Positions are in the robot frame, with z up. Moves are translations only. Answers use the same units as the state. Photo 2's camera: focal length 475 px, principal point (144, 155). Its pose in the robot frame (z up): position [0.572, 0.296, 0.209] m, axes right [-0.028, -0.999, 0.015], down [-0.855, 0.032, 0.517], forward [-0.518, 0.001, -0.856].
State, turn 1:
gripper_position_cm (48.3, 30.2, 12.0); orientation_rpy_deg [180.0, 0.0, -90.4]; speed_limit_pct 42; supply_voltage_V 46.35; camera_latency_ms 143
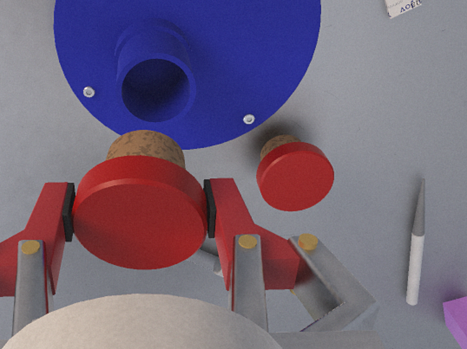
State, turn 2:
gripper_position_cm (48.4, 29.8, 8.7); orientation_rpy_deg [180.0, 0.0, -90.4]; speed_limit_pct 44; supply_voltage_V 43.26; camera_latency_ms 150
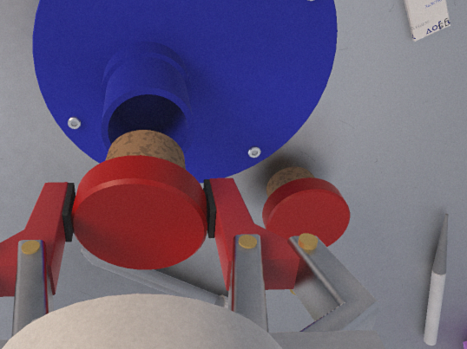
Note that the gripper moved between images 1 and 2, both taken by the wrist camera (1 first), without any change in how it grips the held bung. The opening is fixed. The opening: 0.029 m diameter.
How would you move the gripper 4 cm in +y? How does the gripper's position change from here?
(0.0, 4.0, 0.0)

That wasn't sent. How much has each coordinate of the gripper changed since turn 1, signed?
(0.1, -0.4, -3.3)

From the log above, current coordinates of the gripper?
(48.4, 29.8, 8.7)
